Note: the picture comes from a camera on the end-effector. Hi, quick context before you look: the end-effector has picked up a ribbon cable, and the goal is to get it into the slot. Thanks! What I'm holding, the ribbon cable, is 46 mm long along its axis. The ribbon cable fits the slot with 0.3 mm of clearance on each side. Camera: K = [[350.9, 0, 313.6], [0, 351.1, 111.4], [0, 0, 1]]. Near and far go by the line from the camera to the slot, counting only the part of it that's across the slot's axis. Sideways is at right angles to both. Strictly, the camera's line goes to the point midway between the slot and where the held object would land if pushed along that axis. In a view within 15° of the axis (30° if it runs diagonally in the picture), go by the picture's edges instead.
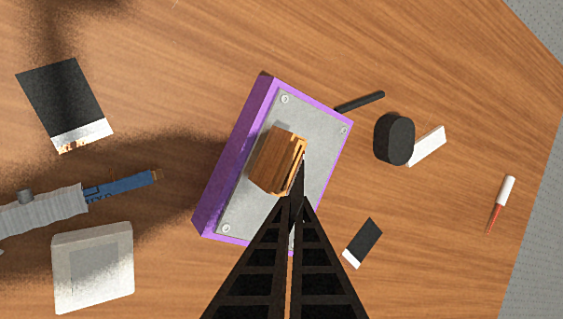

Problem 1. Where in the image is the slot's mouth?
(291, 167)

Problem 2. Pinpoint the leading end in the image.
(295, 171)

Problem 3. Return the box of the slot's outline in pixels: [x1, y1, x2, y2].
[280, 144, 302, 191]

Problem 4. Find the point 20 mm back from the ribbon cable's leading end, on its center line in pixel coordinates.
(294, 192)

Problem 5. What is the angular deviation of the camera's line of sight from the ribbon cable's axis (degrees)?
31

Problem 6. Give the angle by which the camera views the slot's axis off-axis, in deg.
34

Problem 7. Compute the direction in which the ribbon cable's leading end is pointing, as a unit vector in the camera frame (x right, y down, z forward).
[-0.02, -0.36, 0.93]

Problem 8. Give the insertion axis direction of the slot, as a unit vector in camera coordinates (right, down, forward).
[-0.54, -0.14, 0.83]

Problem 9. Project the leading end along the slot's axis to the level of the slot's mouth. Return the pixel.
(289, 168)

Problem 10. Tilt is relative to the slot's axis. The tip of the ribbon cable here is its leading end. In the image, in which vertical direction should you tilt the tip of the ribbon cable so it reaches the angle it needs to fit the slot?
Down

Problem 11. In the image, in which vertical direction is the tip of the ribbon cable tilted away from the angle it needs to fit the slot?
Up

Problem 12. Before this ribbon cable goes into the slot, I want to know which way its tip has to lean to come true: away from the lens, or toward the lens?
Toward the lens

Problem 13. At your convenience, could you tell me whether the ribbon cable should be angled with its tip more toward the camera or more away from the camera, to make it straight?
Toward

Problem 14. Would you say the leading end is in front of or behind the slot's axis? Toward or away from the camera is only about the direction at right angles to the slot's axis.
In front

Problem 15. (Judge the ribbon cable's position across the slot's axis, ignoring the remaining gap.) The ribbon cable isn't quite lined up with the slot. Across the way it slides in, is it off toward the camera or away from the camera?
toward

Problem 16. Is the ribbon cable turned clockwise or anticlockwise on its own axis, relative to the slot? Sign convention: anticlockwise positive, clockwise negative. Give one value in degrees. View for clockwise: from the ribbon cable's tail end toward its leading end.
11

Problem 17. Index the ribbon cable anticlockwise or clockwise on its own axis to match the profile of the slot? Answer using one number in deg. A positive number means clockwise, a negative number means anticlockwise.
11

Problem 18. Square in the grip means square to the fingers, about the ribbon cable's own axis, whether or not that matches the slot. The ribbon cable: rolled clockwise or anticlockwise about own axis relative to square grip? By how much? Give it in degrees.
20° clockwise
